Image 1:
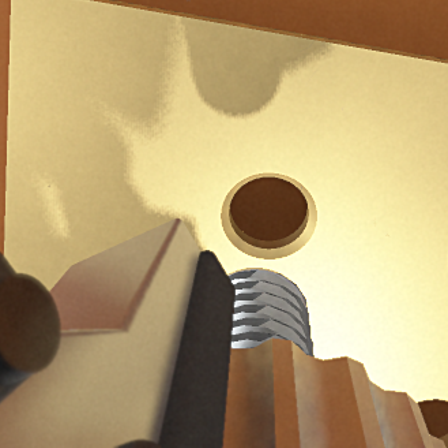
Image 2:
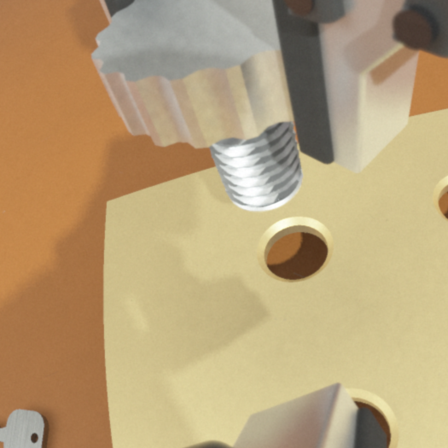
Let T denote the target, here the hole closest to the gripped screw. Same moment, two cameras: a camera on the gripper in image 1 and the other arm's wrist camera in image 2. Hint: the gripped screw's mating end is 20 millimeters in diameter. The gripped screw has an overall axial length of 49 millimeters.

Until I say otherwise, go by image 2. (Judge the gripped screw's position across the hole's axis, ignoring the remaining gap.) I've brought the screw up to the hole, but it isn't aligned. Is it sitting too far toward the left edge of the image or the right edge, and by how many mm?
The left edge, 2.7 mm

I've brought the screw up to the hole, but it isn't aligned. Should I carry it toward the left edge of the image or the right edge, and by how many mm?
The right edge, 2.7 mm

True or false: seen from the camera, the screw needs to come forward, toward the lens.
False

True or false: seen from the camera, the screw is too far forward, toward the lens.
True
